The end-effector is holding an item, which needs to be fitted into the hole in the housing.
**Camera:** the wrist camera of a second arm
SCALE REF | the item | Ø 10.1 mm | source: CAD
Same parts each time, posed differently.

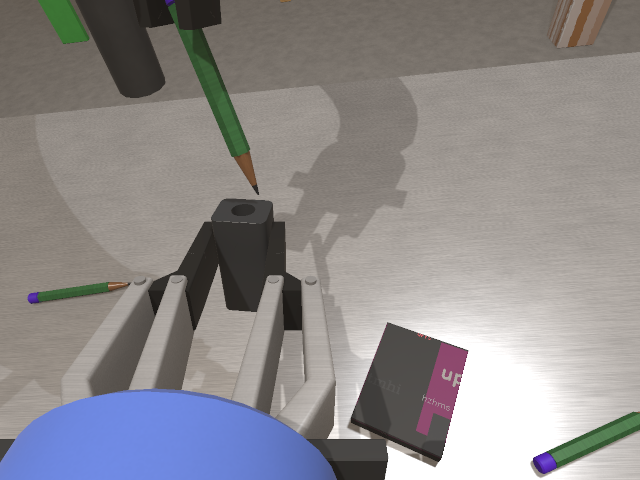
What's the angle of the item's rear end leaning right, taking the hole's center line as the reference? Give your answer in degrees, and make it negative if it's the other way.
-17

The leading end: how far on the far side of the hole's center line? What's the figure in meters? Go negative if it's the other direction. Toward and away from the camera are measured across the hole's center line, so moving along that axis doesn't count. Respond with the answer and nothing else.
0.0055

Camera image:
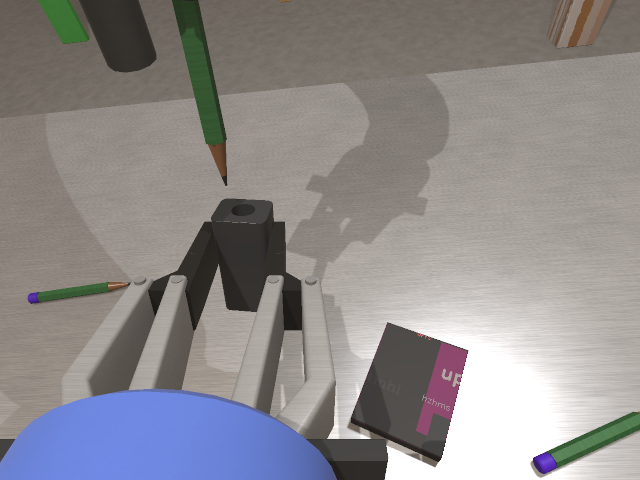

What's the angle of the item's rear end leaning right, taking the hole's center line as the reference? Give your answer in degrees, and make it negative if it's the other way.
-4

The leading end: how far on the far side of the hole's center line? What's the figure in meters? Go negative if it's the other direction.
0.0052

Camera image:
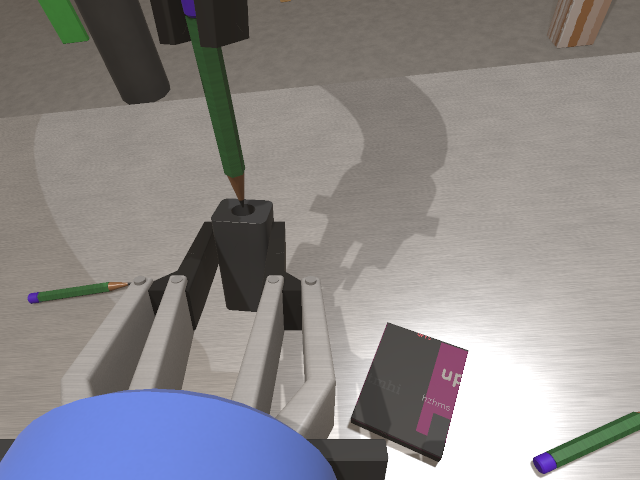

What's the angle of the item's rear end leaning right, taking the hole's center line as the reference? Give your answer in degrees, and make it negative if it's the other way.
-5

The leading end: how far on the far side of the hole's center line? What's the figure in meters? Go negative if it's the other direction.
0.0003

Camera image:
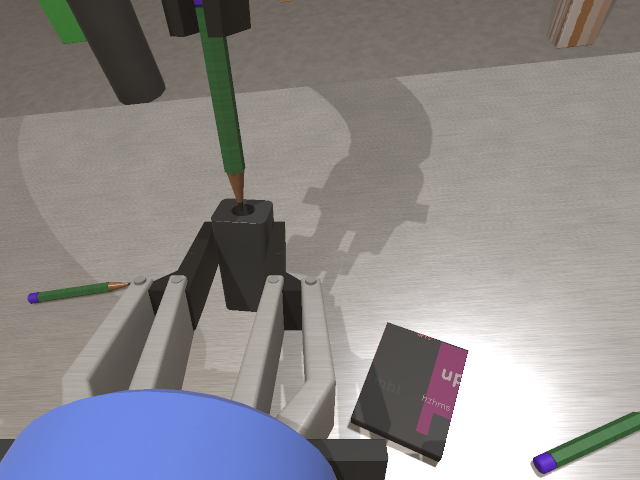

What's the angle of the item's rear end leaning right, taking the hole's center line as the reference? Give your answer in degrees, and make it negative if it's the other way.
-2

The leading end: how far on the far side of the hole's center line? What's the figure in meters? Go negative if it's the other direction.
-0.0012
